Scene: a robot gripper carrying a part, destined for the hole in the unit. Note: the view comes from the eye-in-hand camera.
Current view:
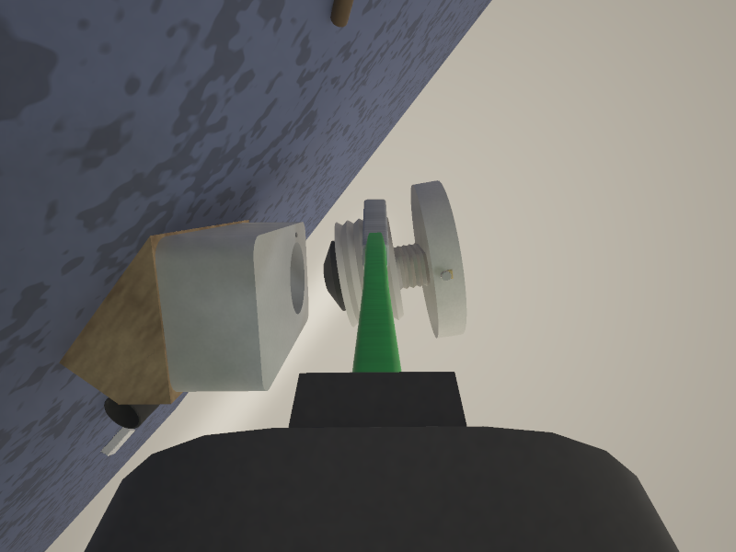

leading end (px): [326, 277]
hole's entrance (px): [298, 278]
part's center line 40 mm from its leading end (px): [429, 260]
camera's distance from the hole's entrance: 15.3 cm
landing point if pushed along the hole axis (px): [298, 278]
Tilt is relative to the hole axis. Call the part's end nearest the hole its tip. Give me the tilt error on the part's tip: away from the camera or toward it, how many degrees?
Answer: Away from the camera, 2°
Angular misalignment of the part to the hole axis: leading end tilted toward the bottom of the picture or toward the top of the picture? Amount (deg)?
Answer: down, 9°
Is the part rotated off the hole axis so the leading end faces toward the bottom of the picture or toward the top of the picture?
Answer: down
